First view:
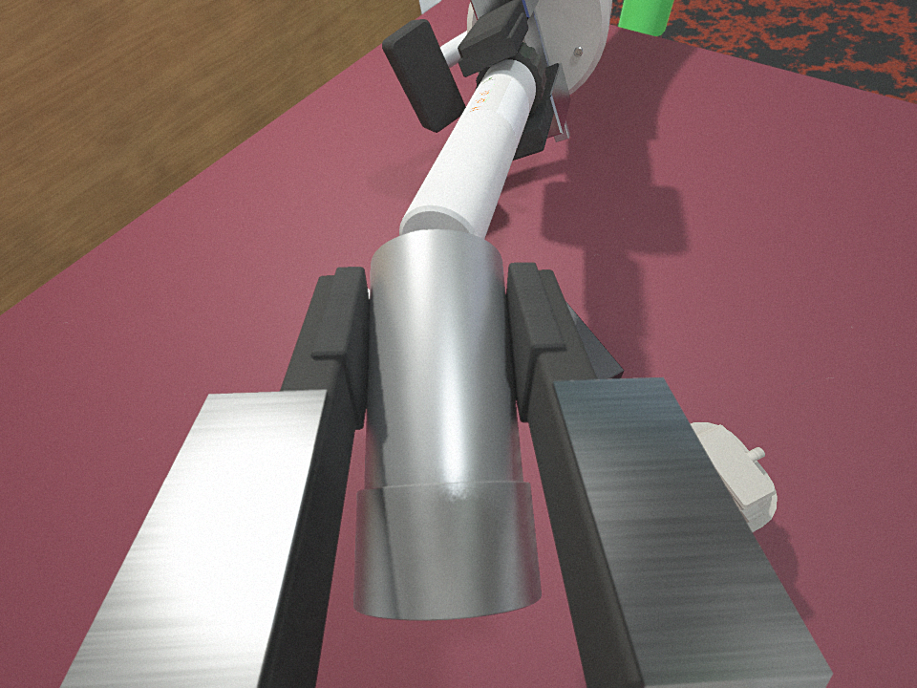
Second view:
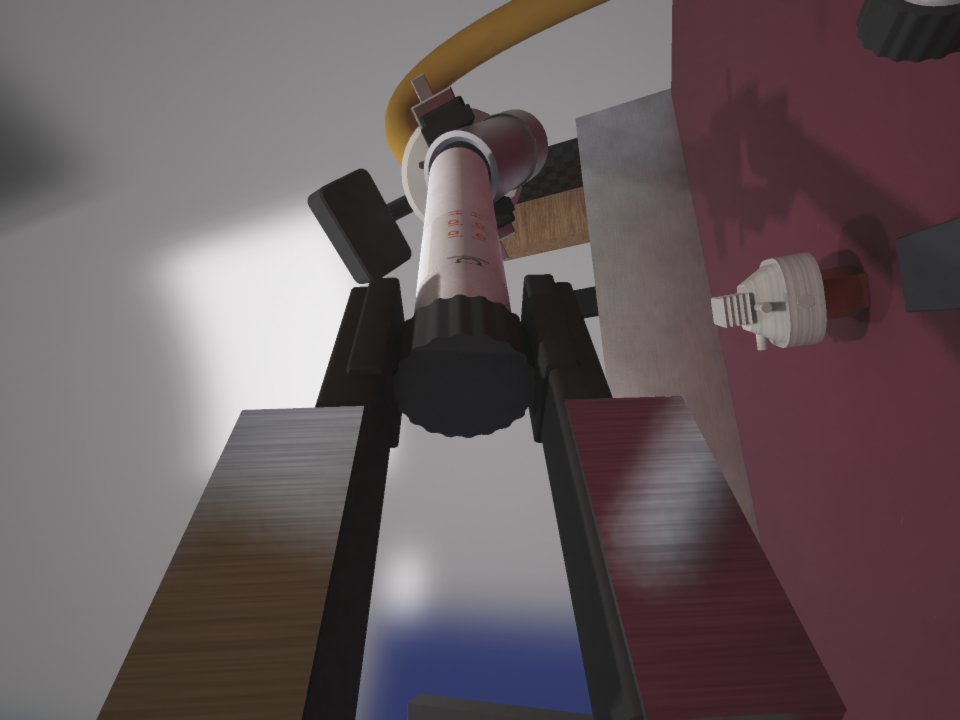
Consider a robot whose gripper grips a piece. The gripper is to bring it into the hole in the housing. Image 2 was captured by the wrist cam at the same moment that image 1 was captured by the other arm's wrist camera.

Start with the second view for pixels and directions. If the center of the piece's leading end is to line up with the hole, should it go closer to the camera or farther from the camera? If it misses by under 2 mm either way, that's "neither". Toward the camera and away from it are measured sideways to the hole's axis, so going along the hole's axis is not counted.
farther

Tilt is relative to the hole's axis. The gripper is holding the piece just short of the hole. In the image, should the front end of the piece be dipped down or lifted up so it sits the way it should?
down

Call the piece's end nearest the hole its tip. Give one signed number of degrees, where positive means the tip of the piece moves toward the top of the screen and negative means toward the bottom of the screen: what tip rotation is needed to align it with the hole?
-17

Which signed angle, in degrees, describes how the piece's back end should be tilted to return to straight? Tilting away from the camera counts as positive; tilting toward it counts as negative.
+18°

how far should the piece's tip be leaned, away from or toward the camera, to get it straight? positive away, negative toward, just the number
-18°

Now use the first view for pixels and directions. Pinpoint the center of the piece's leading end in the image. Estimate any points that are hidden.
(438, 244)

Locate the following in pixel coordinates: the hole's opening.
(437, 268)

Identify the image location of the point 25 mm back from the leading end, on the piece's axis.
(459, 197)

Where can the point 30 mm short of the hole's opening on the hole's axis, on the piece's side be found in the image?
(434, 181)

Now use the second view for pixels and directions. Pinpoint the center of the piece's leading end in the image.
(459, 177)

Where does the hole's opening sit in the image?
(460, 175)

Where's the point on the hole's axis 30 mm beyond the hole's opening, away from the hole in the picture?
(429, 191)

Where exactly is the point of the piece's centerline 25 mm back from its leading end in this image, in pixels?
(459, 201)

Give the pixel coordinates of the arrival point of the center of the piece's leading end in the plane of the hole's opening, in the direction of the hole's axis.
(468, 172)

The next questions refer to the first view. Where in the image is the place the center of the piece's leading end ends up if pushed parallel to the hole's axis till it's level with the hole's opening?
(439, 276)

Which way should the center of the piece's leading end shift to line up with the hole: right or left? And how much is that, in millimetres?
0 mm
